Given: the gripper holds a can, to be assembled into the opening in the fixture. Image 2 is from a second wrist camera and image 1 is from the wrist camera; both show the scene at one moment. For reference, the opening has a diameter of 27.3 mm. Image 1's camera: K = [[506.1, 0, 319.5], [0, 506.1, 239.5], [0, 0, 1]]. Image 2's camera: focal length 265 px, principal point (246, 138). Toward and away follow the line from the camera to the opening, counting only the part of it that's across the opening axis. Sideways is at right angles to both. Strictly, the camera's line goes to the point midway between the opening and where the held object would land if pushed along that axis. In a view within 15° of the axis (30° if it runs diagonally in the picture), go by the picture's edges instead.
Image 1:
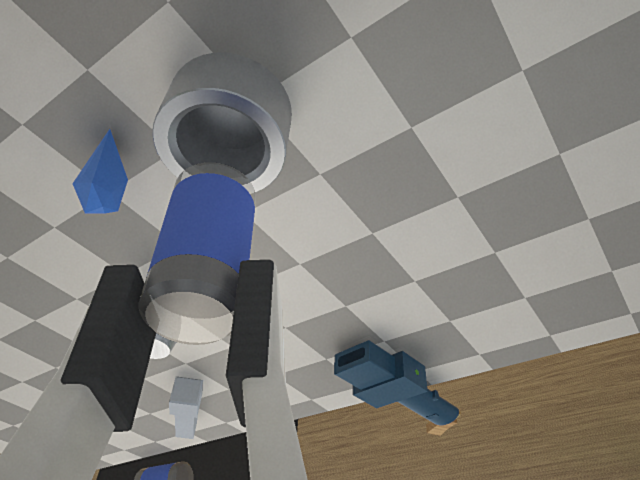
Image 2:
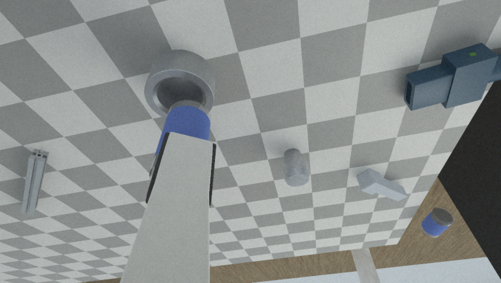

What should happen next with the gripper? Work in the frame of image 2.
Swing the can's rear end 3.0 degrees to the right and 4.4 degrees away from the viewer, pivoting on its leading end. Move the can 7.3 mm to the left. Then push it straight in.
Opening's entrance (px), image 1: (219, 148)
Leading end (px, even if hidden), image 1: (216, 191)
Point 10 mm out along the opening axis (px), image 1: (213, 169)
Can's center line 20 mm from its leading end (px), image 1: (206, 237)
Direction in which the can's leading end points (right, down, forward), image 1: [-0.02, -0.69, 0.72]
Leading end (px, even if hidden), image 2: (190, 115)
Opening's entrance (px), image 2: (179, 98)
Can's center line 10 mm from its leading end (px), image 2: (187, 126)
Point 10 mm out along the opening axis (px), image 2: (177, 110)
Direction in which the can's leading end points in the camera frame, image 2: [-0.02, -0.69, 0.72]
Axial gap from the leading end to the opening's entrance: 11.5 mm
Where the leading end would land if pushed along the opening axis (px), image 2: (192, 101)
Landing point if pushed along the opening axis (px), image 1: (223, 167)
